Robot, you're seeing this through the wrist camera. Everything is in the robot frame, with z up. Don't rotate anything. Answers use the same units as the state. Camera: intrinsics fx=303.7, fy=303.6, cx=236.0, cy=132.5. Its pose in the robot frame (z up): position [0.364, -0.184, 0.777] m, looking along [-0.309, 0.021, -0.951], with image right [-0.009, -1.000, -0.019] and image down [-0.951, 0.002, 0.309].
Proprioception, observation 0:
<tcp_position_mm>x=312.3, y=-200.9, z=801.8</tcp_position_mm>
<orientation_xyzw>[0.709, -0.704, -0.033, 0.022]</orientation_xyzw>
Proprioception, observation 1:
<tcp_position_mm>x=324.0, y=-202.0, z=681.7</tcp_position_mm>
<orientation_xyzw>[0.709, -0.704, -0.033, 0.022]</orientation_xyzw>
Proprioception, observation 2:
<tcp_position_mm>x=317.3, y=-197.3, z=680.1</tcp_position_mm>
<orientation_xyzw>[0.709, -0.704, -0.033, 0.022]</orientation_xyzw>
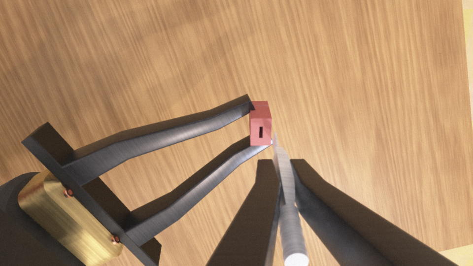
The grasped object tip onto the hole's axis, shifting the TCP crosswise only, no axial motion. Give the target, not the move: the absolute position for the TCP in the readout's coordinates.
x=318.7, y=-191.7, z=680.3
